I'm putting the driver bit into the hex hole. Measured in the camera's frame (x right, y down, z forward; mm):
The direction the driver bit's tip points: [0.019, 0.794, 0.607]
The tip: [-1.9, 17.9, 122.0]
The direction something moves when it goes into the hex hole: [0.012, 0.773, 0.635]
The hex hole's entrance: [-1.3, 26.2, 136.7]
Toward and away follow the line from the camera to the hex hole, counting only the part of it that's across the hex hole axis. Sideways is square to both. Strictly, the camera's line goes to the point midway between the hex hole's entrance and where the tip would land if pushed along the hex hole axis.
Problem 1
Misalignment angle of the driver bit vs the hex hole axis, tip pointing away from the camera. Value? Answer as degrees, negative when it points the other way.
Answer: -2
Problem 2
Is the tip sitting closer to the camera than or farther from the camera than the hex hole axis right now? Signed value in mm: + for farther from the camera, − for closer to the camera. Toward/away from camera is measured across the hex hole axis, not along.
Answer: -6
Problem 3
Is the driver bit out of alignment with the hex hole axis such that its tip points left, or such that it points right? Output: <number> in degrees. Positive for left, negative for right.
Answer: 0
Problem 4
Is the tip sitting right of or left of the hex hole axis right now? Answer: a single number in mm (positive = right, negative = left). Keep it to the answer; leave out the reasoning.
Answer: -1
